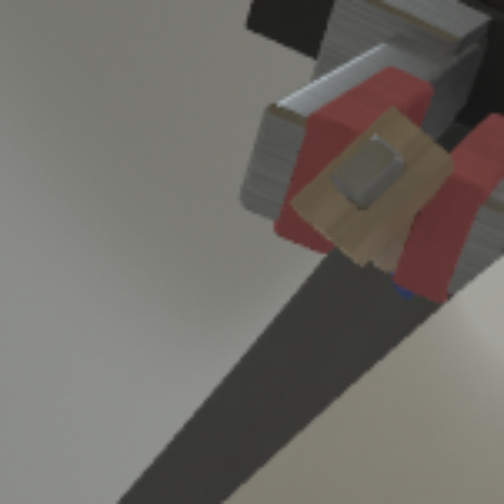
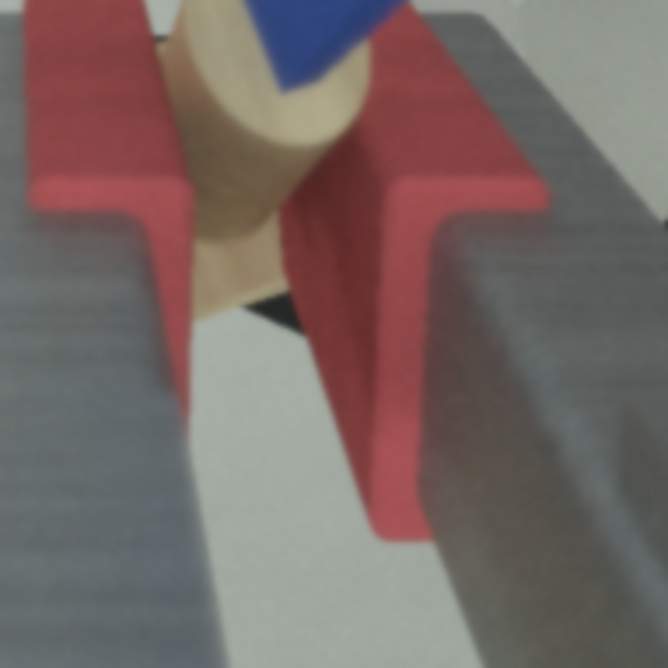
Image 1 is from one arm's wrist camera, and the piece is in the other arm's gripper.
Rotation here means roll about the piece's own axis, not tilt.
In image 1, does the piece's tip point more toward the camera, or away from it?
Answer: Toward
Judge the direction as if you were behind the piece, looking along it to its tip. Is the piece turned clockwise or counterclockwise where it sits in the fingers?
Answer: Counterclockwise
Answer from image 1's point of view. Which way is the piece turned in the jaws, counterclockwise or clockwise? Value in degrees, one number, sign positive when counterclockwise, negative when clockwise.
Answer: -18
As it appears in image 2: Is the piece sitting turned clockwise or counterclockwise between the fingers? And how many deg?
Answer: Counterclockwise, 18°
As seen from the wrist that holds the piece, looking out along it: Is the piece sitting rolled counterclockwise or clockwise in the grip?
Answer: Counterclockwise
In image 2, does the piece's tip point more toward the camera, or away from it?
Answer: Away
